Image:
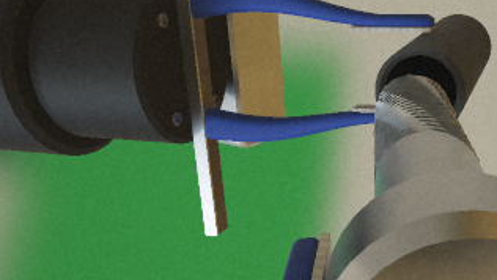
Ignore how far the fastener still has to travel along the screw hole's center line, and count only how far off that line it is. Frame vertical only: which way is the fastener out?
Toward the bottom

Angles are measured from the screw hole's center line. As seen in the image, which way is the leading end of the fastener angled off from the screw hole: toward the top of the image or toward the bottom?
bottom

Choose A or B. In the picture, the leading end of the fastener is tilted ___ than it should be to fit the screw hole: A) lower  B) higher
A

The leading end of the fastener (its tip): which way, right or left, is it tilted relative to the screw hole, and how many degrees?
Left, 14°

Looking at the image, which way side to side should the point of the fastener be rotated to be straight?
Right

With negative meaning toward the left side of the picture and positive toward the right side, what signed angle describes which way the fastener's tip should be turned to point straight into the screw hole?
+14°
